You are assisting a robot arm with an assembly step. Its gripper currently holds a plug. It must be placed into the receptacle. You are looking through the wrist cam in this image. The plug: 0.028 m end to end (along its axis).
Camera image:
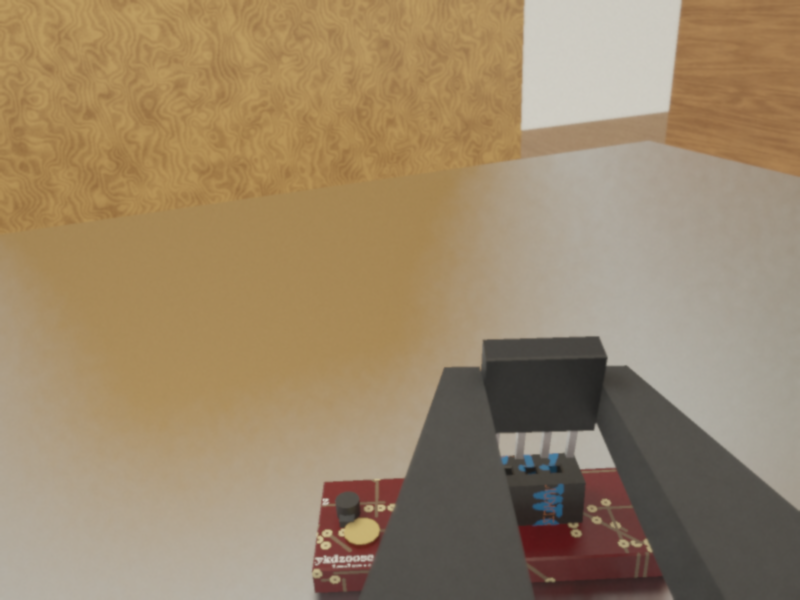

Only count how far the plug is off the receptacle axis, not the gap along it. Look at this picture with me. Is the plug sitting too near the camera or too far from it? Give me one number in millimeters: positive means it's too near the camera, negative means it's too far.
+0.7 mm
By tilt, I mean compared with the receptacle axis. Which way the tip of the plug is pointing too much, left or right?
It points too much to the left.
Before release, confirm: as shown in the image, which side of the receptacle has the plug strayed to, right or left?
Right
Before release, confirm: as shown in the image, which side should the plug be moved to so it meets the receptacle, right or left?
Left
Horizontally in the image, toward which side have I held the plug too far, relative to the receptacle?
The right.
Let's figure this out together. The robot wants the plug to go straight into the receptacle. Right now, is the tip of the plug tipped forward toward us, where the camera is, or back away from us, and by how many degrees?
Back away from us, 10 degrees.
